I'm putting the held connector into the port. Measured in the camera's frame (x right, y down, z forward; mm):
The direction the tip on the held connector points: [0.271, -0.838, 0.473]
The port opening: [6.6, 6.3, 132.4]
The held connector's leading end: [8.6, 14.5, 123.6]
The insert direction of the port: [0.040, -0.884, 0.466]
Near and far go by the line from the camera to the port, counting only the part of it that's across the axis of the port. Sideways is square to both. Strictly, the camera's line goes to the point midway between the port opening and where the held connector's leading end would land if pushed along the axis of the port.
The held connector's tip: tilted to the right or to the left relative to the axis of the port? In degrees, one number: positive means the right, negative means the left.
13
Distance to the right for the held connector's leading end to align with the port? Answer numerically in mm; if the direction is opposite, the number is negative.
-2.7
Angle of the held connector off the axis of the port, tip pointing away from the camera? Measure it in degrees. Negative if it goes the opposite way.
2
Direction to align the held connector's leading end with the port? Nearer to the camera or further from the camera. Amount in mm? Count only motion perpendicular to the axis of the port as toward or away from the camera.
3.8 mm further
